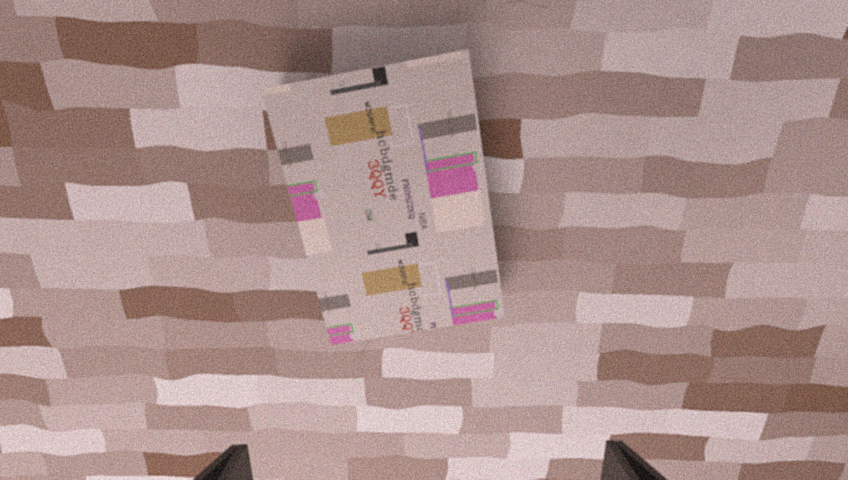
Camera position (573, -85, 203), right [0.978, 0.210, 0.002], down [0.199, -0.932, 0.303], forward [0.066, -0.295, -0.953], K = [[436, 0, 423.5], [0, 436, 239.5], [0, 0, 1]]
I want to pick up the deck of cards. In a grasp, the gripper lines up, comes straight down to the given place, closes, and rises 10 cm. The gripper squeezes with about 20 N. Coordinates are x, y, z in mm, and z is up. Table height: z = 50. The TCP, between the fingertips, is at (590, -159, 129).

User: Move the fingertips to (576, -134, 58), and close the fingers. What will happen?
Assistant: It's held firmly, and lifts cleanly.
